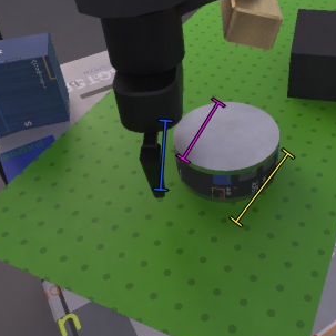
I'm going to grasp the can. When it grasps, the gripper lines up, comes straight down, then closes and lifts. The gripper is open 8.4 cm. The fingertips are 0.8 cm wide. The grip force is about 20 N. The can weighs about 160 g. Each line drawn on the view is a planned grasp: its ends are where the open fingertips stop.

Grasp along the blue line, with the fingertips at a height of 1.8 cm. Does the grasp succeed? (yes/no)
no
